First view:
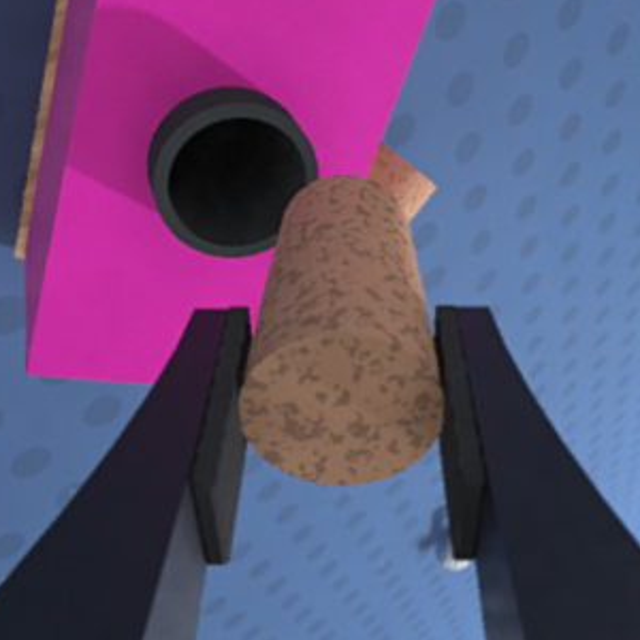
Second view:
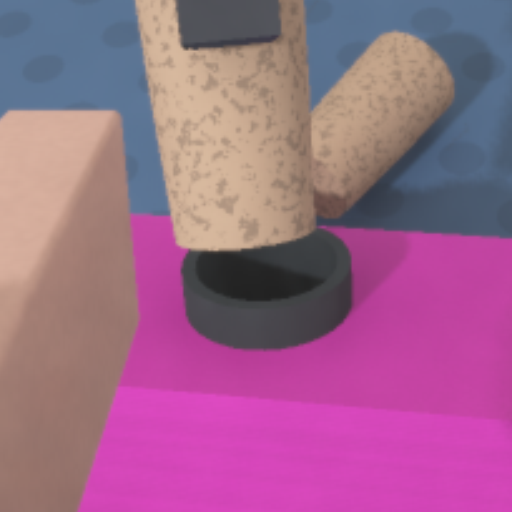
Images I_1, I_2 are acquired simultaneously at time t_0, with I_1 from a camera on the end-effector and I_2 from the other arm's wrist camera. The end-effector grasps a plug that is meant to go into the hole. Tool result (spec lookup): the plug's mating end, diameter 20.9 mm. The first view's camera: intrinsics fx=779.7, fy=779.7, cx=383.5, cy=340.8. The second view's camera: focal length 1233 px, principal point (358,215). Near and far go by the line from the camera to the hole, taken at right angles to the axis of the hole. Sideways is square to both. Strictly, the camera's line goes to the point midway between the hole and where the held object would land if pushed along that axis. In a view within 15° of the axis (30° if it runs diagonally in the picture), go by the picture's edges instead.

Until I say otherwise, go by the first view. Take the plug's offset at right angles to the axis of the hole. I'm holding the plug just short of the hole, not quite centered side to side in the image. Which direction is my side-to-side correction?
Leftward.

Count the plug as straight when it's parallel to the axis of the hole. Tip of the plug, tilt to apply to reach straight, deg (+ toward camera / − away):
8°

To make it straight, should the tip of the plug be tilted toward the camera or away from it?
The tip should be tilted 8° toward the camera.

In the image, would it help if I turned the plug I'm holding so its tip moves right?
No

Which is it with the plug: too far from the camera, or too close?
Too far from the camera, 8.7 mm.
